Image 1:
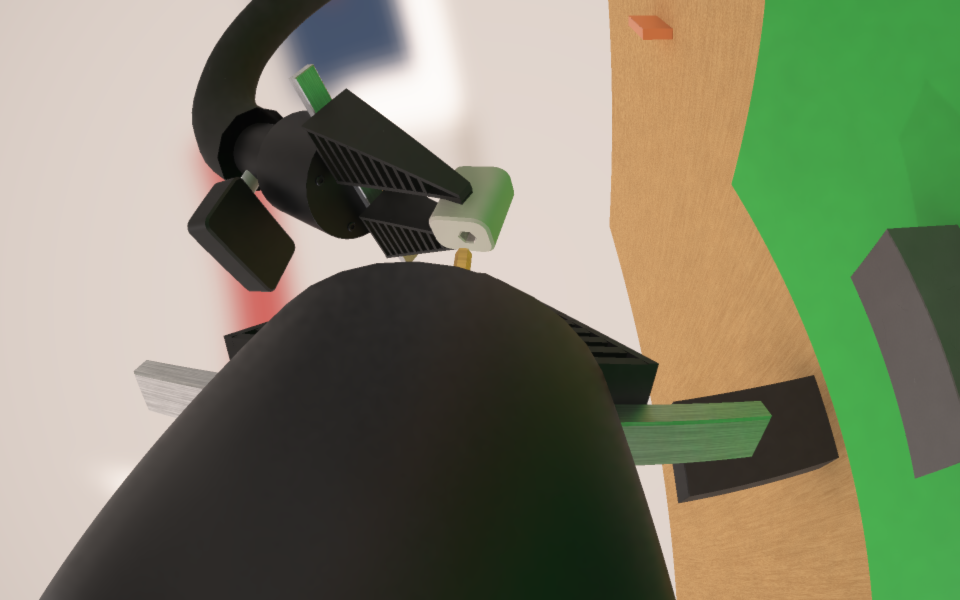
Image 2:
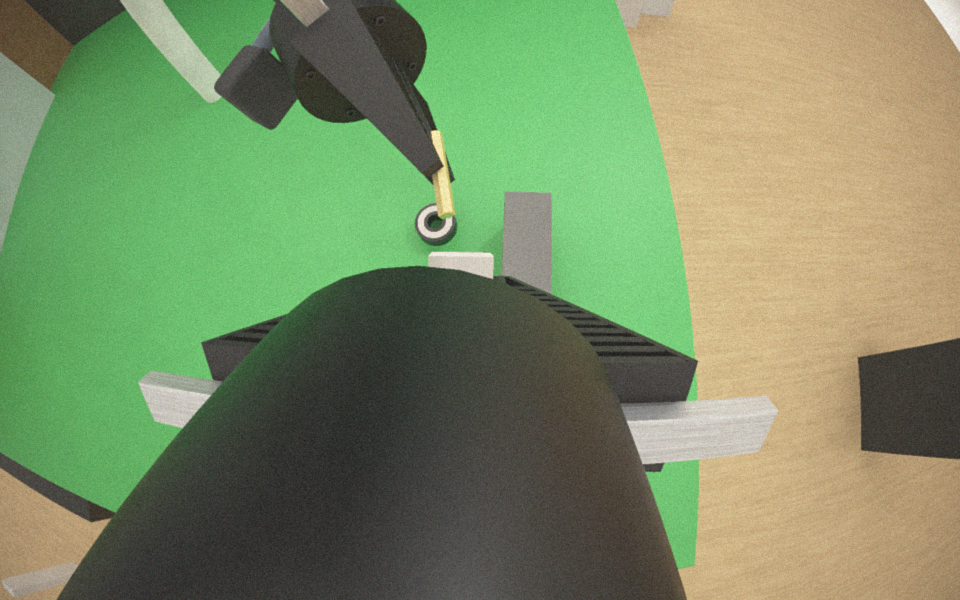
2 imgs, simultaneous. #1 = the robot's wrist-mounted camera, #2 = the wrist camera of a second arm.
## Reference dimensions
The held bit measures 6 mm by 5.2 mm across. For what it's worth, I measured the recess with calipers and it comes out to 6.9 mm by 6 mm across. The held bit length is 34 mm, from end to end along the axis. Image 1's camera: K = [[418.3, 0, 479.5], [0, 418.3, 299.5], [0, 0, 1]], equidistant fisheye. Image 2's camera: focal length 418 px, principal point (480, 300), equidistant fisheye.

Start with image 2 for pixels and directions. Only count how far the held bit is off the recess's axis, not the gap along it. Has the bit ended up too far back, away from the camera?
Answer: Yes
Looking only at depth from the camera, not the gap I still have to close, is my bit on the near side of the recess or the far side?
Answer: It's on the far side.
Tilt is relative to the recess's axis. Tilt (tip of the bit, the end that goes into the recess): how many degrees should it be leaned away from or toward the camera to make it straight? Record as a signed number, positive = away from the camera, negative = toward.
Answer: 19°
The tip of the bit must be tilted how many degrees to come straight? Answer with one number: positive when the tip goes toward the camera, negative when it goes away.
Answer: -19°
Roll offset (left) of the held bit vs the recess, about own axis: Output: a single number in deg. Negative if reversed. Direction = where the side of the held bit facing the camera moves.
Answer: +13
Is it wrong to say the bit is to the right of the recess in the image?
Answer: Yes
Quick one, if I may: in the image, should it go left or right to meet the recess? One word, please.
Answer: right
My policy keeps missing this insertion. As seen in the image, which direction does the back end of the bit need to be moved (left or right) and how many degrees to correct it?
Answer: Right, 10 degrees
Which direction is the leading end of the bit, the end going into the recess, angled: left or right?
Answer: right
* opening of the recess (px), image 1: (467, 237)
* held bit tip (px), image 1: (463, 253)
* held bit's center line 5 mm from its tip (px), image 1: (462, 262)
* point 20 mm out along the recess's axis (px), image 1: (449, 279)
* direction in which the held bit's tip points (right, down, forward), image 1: [0.05, -0.72, 0.69]
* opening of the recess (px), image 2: (464, 252)
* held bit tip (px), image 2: (446, 215)
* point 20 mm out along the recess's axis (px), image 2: (466, 192)
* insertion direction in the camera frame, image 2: [-0.02, 0.99, 0.12]
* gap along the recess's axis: 12.4 mm
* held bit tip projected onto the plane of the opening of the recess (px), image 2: (446, 252)
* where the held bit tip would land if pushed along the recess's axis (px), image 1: (474, 227)
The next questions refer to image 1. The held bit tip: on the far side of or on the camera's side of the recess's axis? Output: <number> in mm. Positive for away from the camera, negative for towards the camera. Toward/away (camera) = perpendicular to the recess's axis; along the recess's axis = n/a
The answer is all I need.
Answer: -8.3
